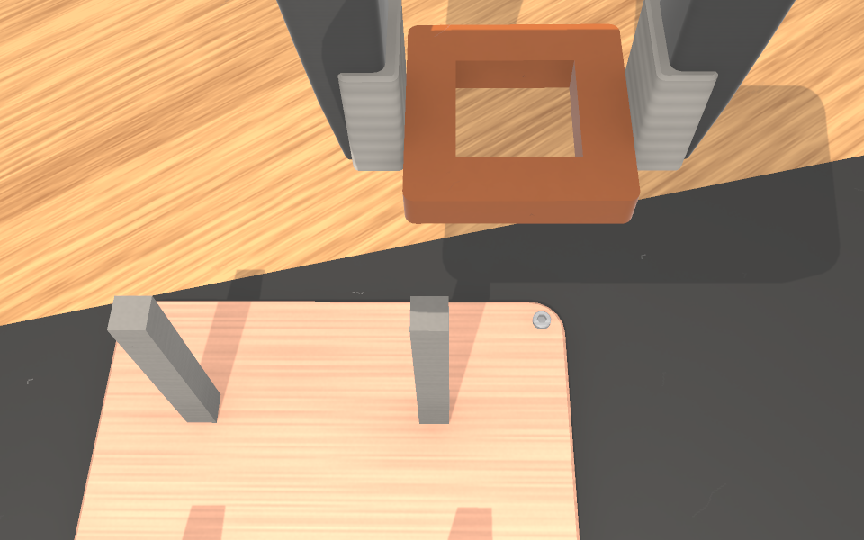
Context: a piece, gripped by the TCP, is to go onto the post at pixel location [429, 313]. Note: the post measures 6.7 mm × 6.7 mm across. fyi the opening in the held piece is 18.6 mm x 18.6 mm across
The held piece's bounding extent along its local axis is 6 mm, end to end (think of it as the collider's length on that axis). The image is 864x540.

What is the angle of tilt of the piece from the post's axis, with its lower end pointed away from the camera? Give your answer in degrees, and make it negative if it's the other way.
0
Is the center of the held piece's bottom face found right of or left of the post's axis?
Right
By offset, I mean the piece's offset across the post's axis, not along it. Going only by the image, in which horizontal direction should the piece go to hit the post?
Leftward
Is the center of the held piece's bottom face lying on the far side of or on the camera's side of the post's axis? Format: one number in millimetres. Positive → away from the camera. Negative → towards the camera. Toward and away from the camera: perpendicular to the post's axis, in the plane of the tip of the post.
20.4
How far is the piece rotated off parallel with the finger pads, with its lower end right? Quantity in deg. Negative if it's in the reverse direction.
0
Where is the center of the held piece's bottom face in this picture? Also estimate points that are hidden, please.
x=514, y=133
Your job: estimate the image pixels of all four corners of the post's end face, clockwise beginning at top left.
x=410, y=296, x=448, y=296, x=448, y=331, x=409, y=330
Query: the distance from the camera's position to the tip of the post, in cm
14.5 cm
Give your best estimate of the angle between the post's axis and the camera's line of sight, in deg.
26
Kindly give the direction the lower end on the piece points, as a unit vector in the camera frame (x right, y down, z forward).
[0.02, 0.48, 0.88]
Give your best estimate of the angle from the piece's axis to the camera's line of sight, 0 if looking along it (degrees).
38
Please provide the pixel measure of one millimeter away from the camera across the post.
5.2
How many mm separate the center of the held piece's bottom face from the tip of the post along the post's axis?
24.4 mm
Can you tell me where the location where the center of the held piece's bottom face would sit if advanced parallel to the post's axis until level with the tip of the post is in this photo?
x=505, y=216
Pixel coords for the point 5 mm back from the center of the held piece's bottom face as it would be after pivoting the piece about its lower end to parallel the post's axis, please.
x=516, y=113
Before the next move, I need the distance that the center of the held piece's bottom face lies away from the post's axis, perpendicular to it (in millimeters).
24.1
